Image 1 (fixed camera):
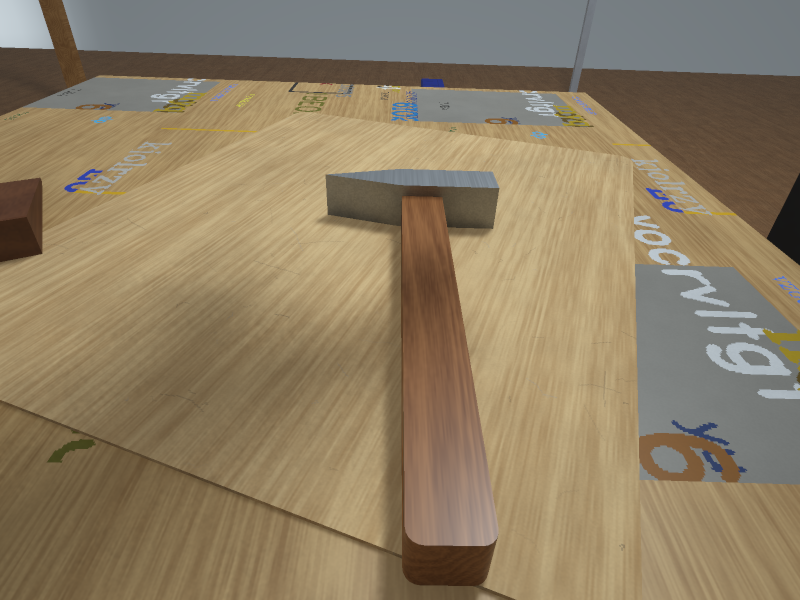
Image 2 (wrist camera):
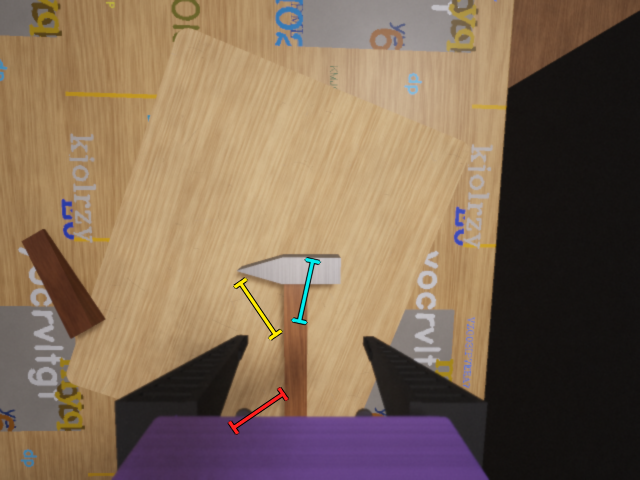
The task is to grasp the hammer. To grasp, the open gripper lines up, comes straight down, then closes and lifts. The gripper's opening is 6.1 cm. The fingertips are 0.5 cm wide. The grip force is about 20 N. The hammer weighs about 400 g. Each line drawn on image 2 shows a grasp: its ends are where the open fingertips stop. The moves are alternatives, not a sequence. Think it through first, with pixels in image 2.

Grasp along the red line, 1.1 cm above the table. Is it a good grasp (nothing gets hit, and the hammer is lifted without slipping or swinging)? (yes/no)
Open fingertips: (233, 427) and (282, 394)
Way in: a finger hits the hammer at (284, 399).
Answer: no

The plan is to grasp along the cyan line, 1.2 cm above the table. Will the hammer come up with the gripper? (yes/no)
Open fingertips: (299, 321) and (312, 260)
Way in: a finger hits the hammer at (315, 262).
Answer: no
